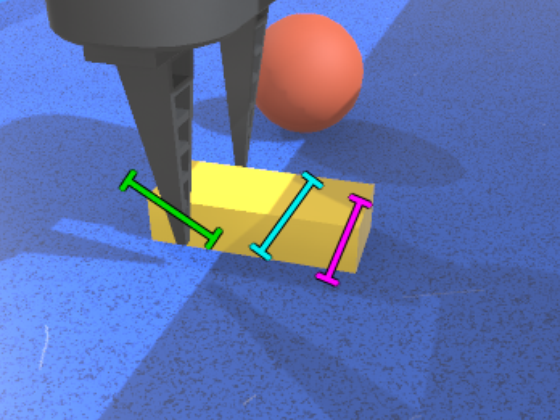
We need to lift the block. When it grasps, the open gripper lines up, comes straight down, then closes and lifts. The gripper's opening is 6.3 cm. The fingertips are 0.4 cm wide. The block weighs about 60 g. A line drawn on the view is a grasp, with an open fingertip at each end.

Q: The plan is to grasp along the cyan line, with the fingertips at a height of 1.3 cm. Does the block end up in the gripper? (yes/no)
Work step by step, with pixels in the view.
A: Open fingertips: (260, 251) and (312, 180)
Way in: clear.
The fingers overlap it by 0.8 cm from their tips.
Width at the pads: 3.6 cm
Once gripped, the pads press on it head-on.
Weight: about 60 g
Center of mass: (263, 212), 1.2 cm horizontally from the middle of where it's gripped
The pads can hold that.
Answer: yes
